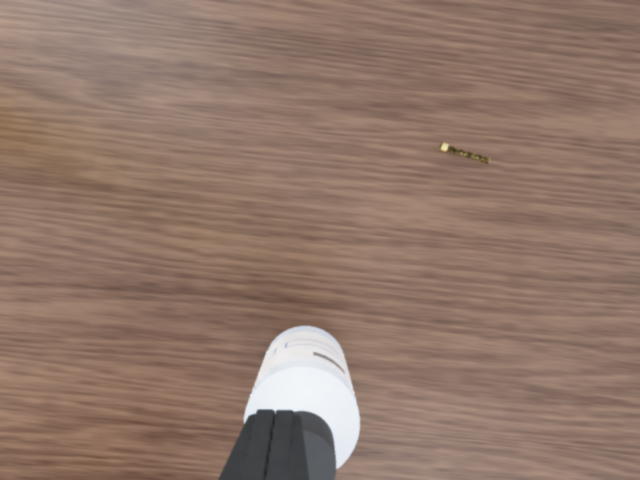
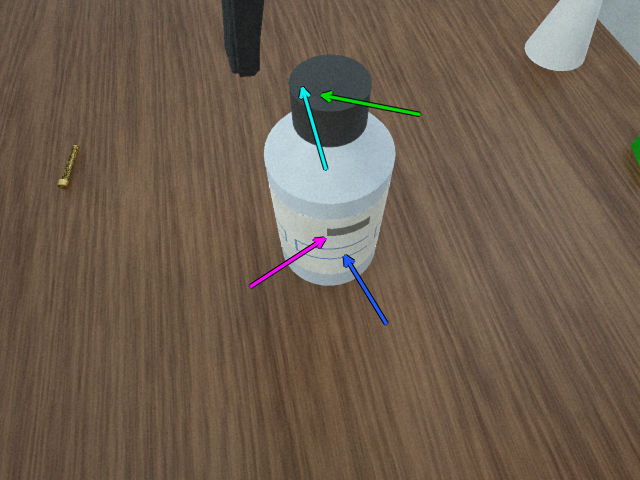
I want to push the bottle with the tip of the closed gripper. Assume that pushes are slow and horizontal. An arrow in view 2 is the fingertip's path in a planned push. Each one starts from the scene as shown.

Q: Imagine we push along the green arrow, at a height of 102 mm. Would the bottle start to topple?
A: Yes.

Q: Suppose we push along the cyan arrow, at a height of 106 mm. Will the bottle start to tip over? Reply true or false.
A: true
